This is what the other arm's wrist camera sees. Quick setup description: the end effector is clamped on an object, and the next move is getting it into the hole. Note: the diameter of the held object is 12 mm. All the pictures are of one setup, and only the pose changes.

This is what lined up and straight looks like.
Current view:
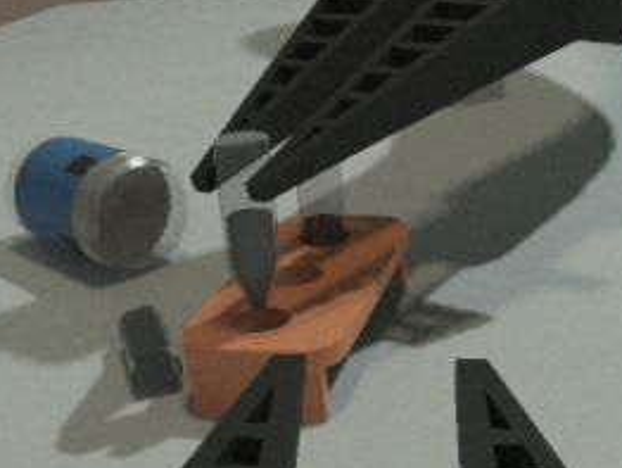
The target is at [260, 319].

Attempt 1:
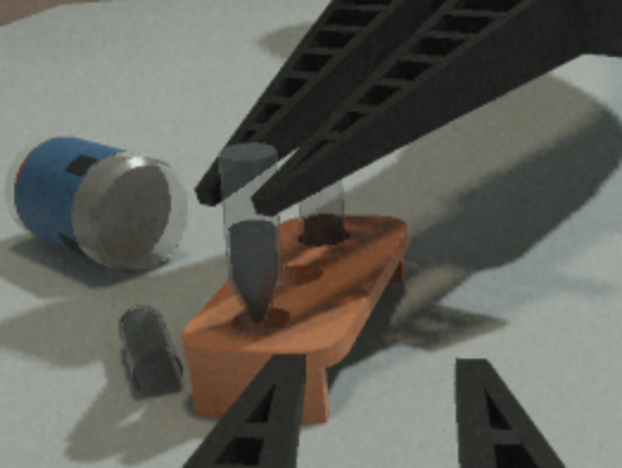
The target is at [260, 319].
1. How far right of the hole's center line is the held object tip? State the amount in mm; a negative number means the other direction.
-0.7
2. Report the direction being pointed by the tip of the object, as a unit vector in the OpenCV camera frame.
[0.00, 0.85, 0.52]

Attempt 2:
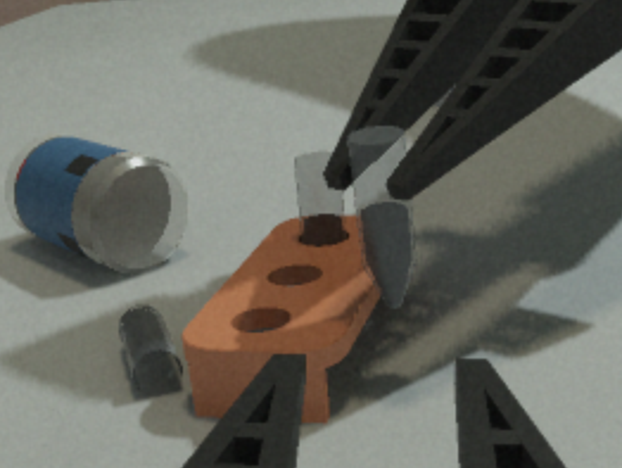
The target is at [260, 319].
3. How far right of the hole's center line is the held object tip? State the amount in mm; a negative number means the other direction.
29.9
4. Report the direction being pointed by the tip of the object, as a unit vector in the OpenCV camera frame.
[0.09, 0.84, 0.54]

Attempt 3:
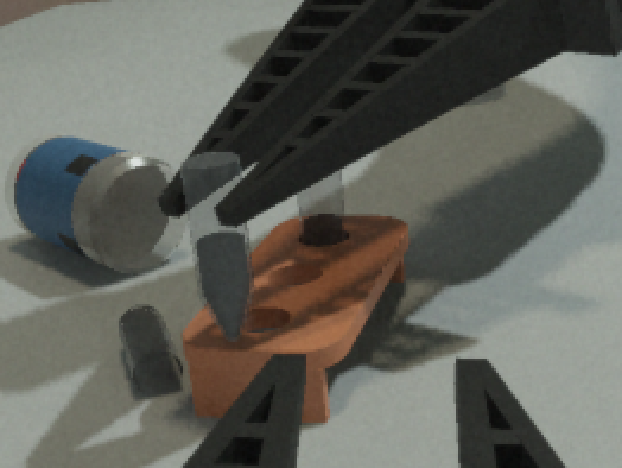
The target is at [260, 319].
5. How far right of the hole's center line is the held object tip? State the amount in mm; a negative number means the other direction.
-6.5
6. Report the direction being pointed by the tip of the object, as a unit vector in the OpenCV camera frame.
[0.06, 0.88, 0.48]
